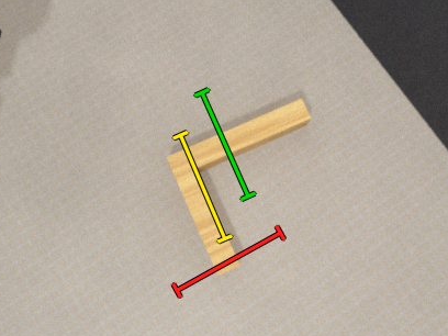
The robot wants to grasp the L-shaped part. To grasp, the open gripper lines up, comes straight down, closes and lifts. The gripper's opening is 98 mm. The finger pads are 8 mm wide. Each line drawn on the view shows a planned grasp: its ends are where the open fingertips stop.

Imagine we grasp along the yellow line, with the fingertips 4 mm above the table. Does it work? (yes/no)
no
